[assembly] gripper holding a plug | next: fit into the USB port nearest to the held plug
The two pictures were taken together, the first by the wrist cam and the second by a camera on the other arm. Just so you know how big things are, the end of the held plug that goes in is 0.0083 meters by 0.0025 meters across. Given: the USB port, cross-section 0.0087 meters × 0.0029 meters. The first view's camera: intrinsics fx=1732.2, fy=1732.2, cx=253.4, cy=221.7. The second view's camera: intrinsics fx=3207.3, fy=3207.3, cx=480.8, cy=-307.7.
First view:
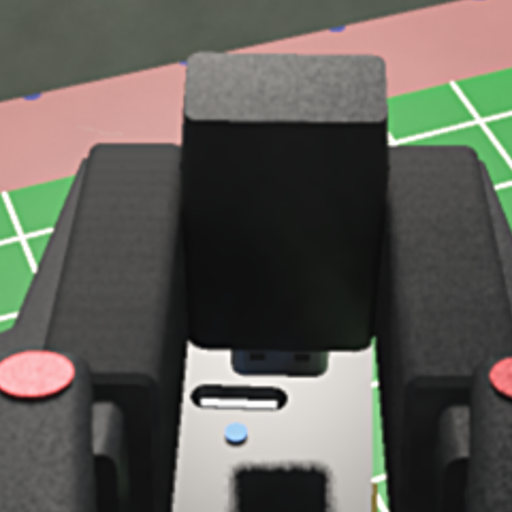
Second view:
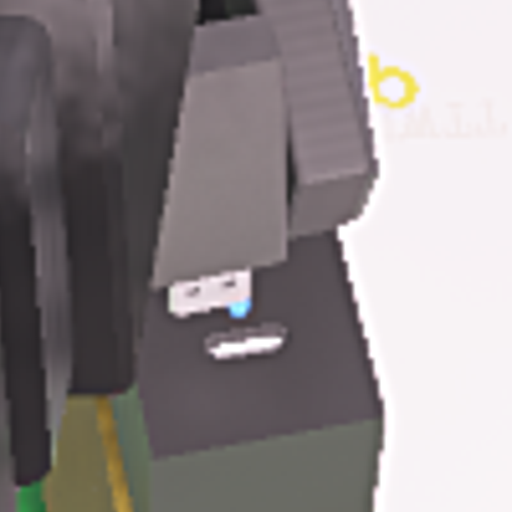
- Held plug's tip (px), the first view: [279, 366]
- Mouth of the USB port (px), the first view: [239, 397]
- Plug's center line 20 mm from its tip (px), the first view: [282, 223]
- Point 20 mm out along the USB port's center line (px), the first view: [236, 233]
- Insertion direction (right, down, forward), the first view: [0.01, 0.73, 0.69]
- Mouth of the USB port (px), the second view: [246, 341]
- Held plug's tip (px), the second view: [209, 300]
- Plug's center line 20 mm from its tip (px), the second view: [206, 163]
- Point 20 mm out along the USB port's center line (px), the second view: [254, 234]
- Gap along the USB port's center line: 6.3 mm
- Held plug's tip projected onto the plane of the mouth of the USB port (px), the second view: [207, 332]
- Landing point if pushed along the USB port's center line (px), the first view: [279, 414]
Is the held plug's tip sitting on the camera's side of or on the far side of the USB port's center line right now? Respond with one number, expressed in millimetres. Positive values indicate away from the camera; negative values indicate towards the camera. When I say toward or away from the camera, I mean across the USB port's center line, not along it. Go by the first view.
-2.0
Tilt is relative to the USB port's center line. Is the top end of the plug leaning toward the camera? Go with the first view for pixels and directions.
Yes
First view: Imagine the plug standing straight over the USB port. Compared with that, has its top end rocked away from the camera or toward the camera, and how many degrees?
Toward the camera, 9 degrees.
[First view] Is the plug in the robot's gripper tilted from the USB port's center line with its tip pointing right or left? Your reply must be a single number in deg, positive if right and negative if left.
0
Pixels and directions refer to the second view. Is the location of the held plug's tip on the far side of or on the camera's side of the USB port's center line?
Far side
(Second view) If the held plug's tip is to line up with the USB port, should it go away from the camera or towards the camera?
Towards
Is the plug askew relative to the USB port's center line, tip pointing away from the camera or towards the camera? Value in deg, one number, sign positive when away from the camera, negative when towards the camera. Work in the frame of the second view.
-9
